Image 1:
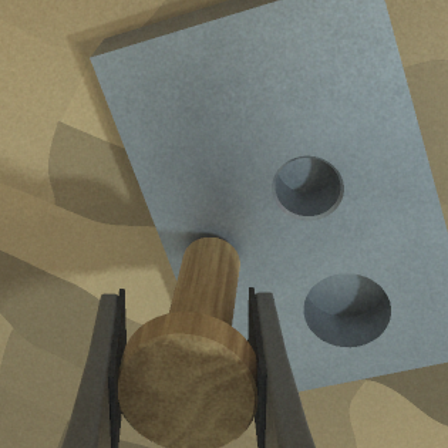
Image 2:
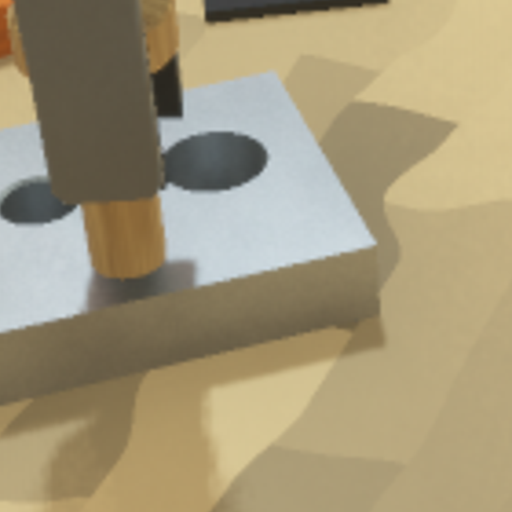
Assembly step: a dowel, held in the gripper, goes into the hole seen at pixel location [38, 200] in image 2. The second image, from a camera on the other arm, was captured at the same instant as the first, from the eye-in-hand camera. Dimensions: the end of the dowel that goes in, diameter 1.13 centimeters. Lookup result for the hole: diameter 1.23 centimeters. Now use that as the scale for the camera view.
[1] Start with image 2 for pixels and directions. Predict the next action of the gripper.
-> Shift the dowel 11.8 mm left and 21.0 mm away from the camera. Then slide it straight in.
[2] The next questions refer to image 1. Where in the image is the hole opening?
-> (307, 188)
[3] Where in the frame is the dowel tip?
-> (211, 262)
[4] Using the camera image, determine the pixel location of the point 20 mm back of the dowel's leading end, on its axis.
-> (200, 320)
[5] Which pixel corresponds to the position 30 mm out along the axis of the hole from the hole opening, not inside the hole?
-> (308, 271)
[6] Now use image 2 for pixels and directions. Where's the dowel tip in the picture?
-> (128, 255)
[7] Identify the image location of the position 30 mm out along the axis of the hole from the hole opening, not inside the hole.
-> (6, 25)
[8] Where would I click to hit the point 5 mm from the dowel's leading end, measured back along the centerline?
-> (124, 227)
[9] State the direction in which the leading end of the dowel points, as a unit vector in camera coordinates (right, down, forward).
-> [0.08, 0.77, 0.64]
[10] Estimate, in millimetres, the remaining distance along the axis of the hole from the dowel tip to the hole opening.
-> 1.8 mm
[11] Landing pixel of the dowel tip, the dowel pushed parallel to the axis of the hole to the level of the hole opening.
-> (130, 265)
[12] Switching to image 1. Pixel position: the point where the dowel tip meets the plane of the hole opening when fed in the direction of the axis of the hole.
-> (212, 258)
